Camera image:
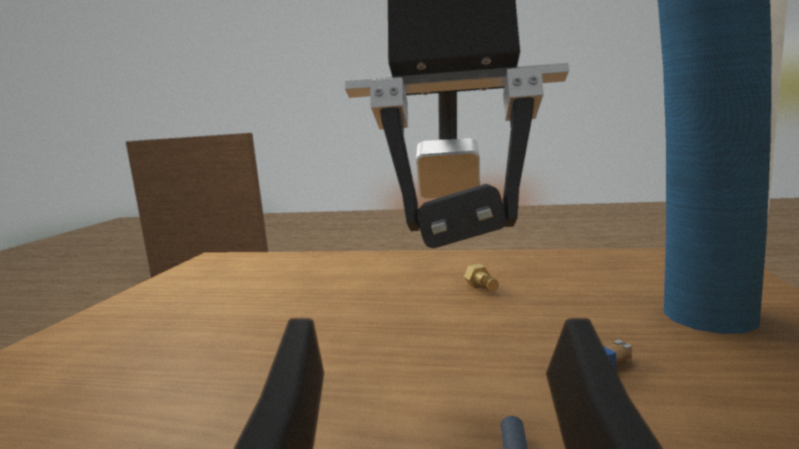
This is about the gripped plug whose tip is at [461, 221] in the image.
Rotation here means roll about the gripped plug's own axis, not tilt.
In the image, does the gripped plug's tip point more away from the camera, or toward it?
toward
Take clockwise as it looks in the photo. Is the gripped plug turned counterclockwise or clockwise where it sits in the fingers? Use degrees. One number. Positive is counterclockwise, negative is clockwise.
14
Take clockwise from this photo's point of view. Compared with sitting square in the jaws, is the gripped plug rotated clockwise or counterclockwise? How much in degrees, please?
counterclockwise, 14°
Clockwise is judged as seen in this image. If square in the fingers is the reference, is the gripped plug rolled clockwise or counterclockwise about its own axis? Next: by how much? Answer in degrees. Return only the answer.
counterclockwise, 14°
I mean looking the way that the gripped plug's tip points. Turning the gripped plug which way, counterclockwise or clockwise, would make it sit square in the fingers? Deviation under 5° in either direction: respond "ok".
counterclockwise
